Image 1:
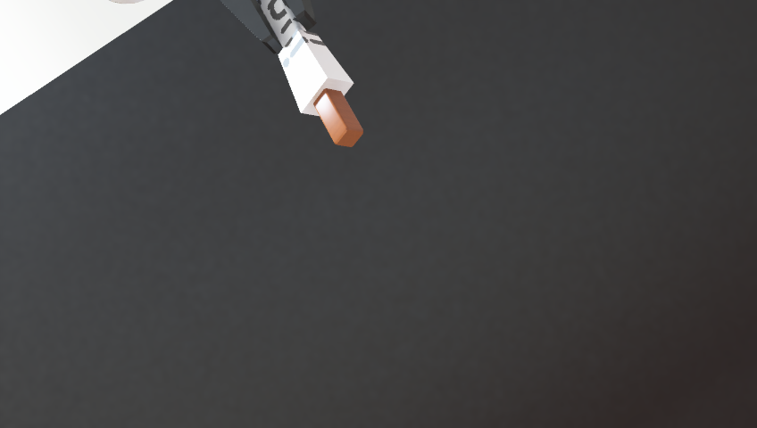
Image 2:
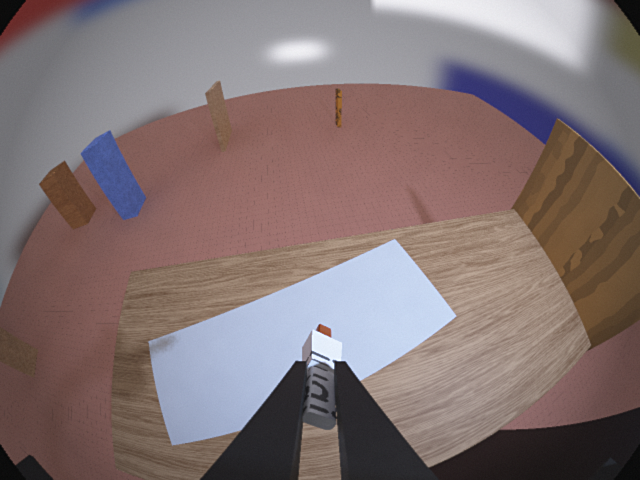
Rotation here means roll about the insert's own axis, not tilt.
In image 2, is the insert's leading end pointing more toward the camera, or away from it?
away

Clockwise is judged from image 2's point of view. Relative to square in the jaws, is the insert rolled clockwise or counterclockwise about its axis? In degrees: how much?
27 degrees clockwise

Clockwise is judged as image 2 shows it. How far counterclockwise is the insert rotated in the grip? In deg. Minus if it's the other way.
-27

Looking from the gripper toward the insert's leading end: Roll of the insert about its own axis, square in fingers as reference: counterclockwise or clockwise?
clockwise

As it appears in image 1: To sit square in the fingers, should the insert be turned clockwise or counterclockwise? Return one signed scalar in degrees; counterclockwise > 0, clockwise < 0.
-27
